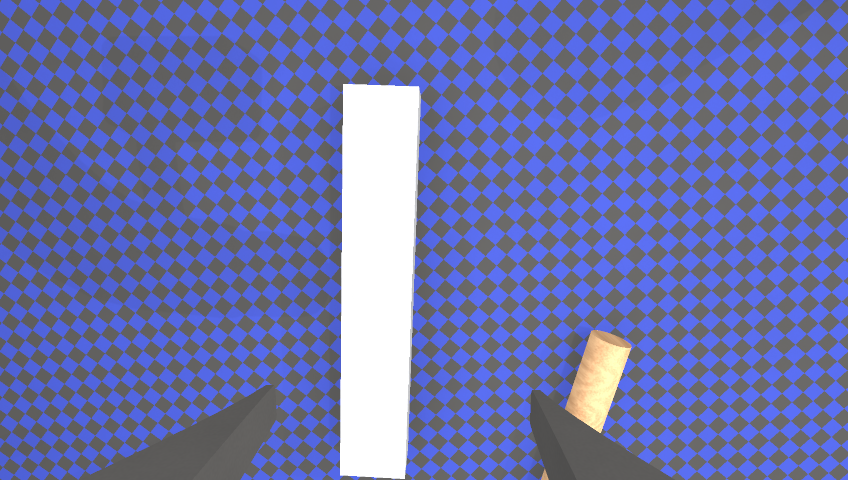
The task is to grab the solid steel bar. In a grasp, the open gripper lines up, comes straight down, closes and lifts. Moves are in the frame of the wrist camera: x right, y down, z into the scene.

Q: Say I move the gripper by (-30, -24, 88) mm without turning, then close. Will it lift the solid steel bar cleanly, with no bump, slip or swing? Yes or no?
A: Yes
